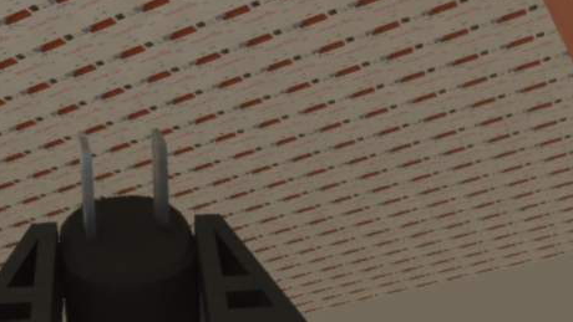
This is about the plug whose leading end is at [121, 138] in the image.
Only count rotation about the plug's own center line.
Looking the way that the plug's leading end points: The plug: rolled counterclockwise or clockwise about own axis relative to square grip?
clockwise
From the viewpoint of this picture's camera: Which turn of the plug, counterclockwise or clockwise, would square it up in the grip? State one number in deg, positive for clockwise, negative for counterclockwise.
8
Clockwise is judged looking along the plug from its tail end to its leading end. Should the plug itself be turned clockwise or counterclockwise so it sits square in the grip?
counterclockwise
